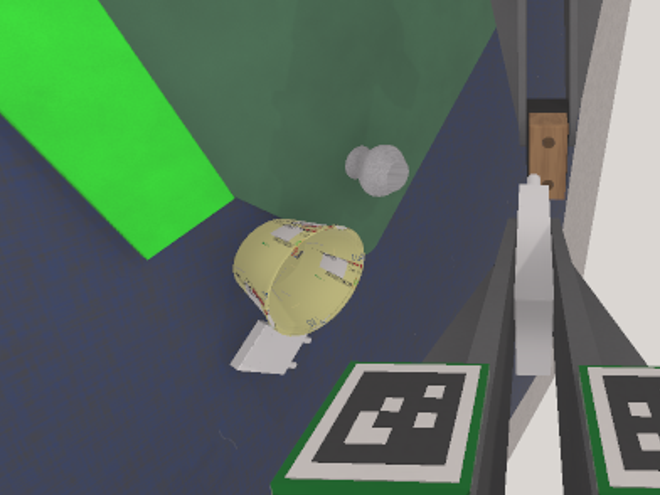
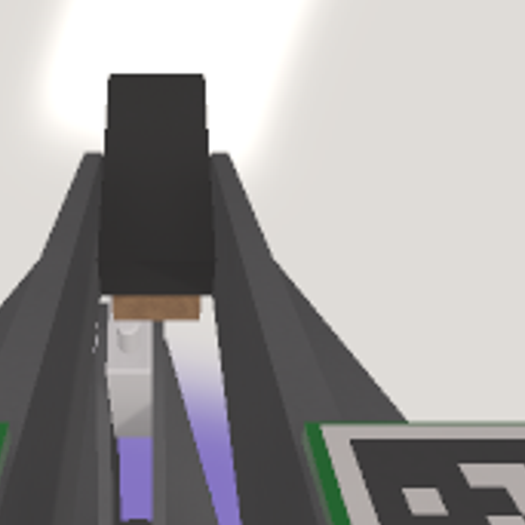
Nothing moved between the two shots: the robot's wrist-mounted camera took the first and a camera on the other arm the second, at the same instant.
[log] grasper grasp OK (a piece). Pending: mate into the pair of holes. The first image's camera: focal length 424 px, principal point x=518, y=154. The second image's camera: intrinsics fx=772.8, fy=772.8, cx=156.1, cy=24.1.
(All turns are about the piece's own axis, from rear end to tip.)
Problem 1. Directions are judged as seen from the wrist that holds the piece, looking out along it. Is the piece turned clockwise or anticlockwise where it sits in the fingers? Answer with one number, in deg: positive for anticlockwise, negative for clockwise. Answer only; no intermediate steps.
0
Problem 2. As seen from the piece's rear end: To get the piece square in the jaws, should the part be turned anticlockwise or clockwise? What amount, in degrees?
0°
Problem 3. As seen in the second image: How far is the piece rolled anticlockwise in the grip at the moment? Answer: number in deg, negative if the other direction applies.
0
